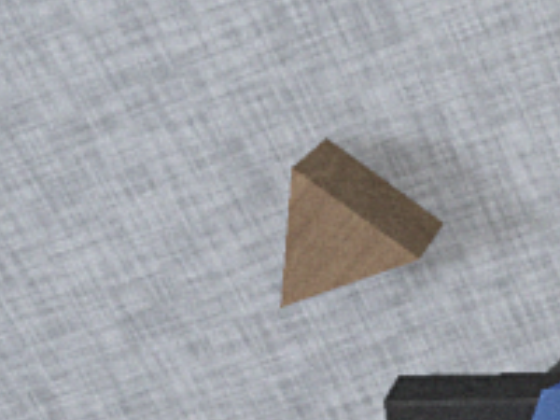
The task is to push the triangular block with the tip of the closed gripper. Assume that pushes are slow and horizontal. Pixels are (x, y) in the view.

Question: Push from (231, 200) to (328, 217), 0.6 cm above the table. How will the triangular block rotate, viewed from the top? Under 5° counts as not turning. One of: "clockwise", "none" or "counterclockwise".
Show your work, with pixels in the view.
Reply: In the view, it goes mostly right.
The center of mass is at (346, 227). Projected to the push's height, it's at (352, 221).
The push's line passes through the center of mass.
Pushing right, through the center of mass, slides it with almost no turn.
Answer: none
